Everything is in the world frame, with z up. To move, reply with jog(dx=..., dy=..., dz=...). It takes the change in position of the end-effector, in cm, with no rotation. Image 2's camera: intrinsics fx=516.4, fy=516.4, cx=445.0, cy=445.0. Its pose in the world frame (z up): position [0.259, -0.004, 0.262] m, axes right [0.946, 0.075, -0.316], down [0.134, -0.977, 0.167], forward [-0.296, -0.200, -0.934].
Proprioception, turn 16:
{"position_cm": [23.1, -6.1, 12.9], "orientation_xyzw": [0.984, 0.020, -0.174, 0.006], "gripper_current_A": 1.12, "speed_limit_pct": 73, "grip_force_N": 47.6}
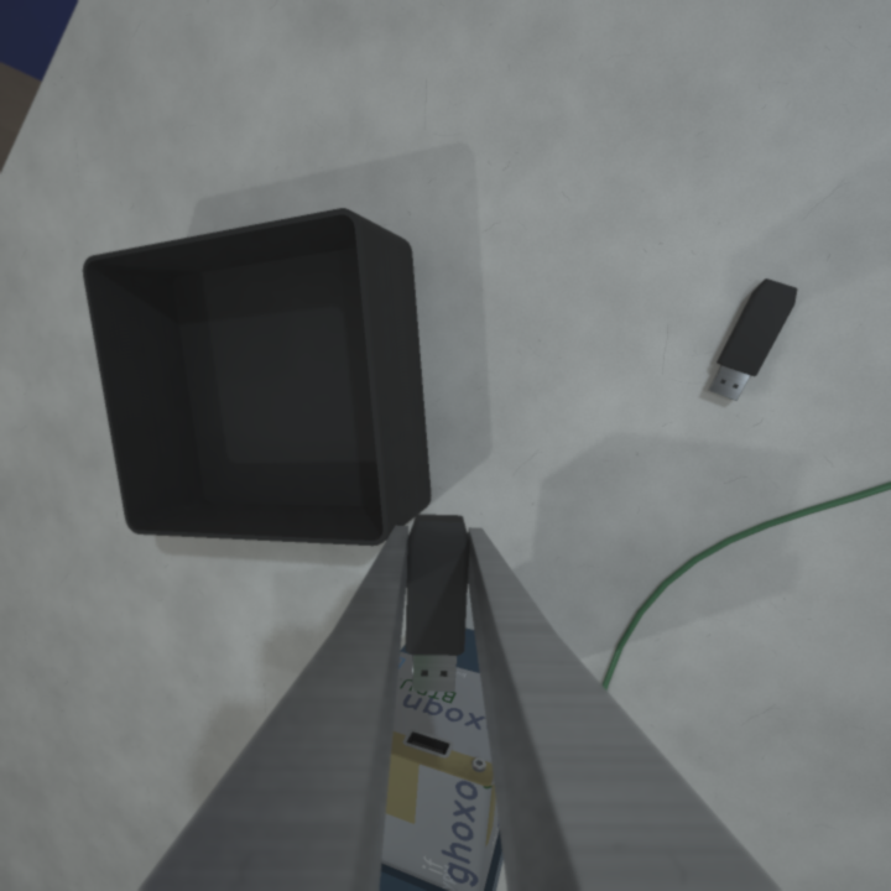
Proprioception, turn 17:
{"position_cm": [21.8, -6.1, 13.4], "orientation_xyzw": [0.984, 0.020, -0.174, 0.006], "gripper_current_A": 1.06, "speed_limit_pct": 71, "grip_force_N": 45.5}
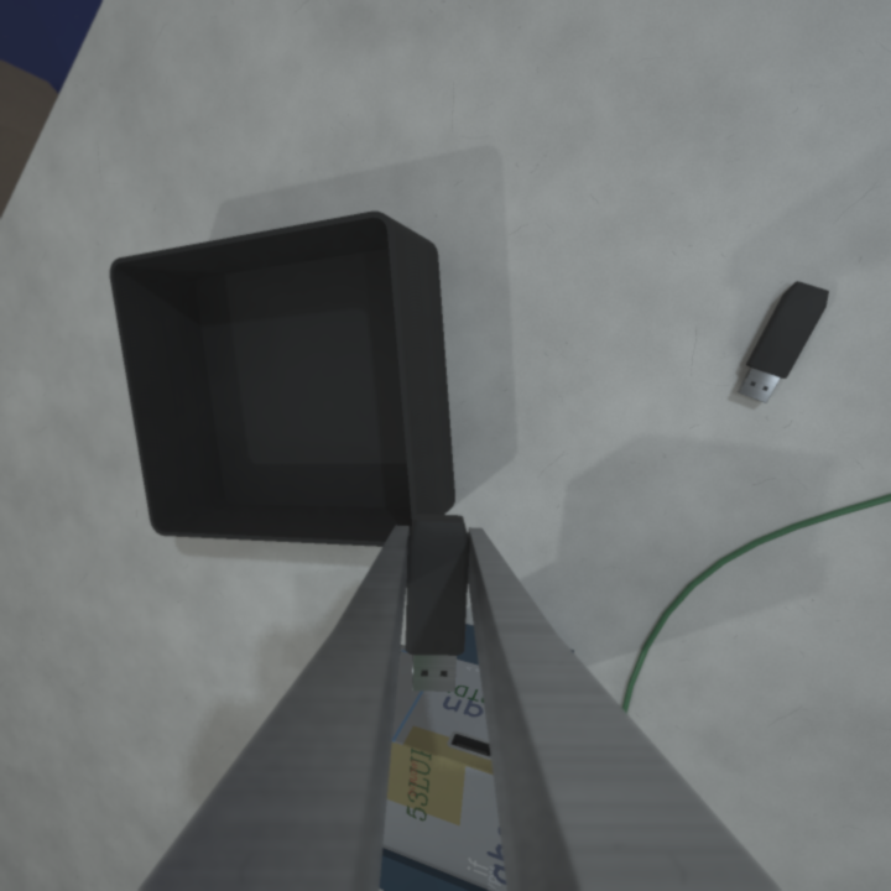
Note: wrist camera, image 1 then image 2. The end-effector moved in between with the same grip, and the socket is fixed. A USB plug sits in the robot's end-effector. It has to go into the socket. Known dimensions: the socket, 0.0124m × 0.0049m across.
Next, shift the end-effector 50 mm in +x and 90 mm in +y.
jog(dx=5.0, dy=9.0, dz=0.0)
